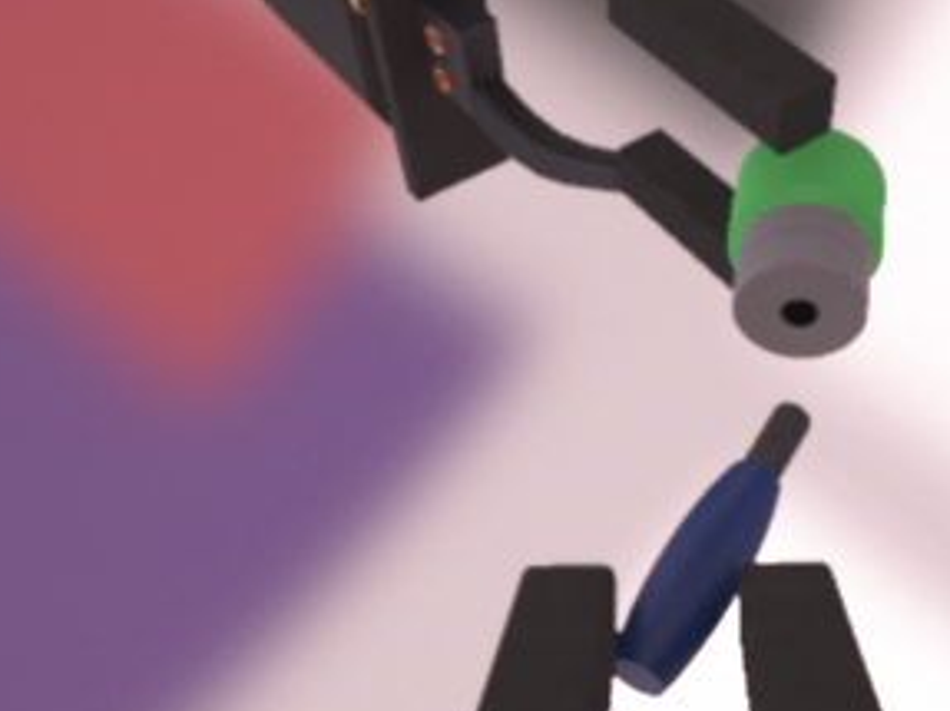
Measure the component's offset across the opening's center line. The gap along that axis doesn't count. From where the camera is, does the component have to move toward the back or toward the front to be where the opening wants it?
back

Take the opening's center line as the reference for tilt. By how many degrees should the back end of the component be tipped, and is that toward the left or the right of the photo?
20.1°, toward the right.

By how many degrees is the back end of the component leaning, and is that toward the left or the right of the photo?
20.1°, toward the left.
